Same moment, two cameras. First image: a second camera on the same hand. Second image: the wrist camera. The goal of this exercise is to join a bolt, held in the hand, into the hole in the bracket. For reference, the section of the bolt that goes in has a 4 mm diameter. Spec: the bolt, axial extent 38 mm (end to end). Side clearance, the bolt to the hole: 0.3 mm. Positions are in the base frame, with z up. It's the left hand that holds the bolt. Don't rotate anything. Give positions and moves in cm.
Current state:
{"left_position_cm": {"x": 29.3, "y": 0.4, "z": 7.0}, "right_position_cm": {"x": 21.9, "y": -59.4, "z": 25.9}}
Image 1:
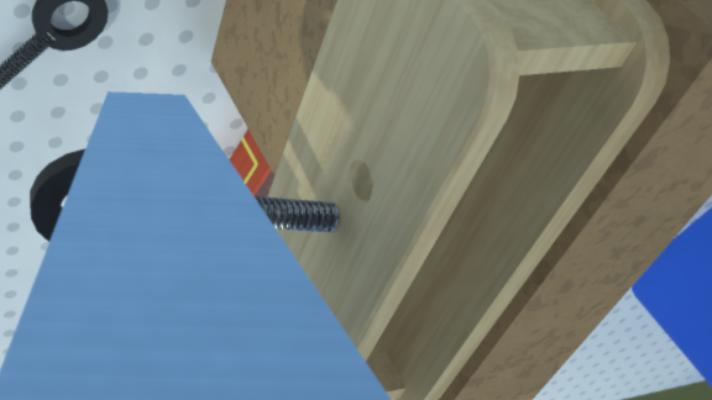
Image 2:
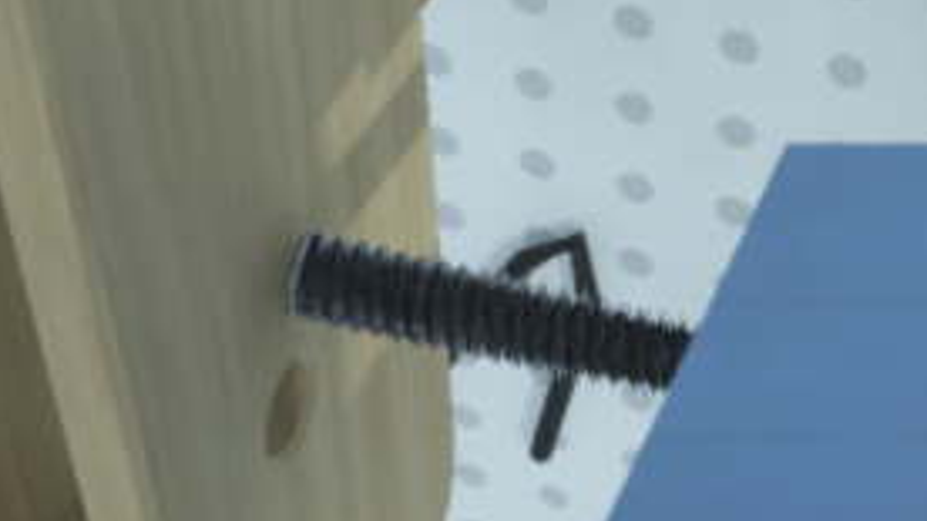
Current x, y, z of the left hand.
{"x": 29.3, "y": 0.4, "z": 7.0}

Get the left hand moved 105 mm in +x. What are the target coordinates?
{"x": 39.8, "y": 0.4, "z": 7.0}
